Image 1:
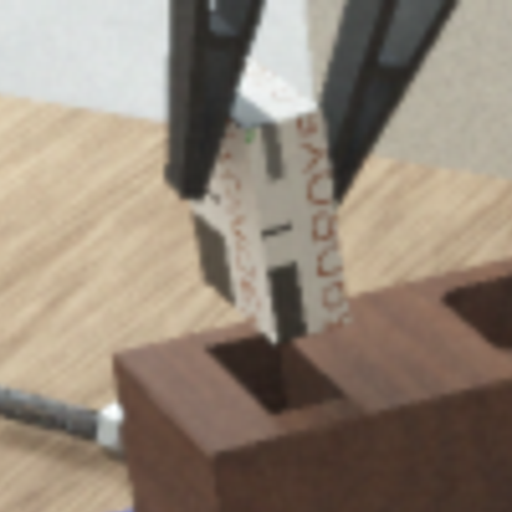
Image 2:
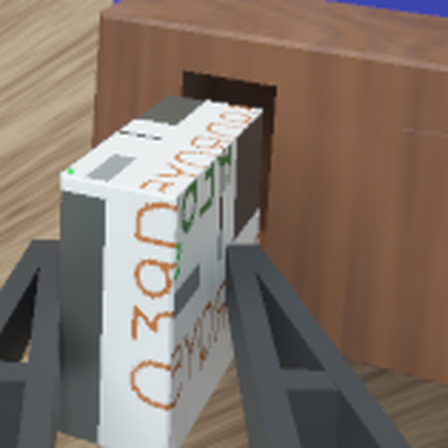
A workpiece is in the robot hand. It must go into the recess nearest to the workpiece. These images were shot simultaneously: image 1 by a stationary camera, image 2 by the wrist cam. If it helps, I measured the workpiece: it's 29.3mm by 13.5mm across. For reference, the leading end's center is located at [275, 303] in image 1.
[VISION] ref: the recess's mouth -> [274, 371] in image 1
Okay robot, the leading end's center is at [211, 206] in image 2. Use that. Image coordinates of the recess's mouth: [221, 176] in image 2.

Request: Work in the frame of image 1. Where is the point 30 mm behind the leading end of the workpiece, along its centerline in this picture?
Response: [249, 125]
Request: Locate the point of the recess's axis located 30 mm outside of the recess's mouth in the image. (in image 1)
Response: [255, 197]
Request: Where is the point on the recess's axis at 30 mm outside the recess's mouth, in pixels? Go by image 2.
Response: [160, 255]
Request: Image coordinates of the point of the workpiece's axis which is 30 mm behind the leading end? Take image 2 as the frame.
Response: [132, 296]
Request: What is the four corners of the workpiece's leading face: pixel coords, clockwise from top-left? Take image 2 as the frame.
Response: [169, 94], [263, 109], [255, 321], [162, 298]
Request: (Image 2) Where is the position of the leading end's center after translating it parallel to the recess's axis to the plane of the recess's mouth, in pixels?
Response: [232, 178]
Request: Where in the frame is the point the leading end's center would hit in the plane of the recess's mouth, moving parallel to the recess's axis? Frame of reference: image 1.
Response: [283, 369]
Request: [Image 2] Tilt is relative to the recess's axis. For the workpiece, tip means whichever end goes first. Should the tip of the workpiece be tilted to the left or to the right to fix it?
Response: The tip should be tilted to the left.
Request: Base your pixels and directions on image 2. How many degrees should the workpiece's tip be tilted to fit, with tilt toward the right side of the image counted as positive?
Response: -2°
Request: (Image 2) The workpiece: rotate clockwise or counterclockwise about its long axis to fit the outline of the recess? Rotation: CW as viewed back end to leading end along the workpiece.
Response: clockwise
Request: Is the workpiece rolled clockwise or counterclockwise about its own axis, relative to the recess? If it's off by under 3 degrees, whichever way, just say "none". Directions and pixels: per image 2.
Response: none
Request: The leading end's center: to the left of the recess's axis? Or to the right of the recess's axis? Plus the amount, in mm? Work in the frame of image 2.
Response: right, 1.6 mm
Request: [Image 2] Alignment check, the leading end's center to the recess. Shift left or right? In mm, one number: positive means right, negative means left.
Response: -1.6
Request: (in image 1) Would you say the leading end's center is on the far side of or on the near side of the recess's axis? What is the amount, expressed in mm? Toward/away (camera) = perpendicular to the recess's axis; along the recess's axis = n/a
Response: far side, 0.6 mm
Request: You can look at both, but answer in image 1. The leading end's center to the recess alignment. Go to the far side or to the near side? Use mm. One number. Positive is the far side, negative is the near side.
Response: -0.6
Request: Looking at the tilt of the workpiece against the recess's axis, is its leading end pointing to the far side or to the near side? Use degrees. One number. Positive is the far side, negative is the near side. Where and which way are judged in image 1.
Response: 1
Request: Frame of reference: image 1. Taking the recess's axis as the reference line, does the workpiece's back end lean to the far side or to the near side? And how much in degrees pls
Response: near side, 1 degree
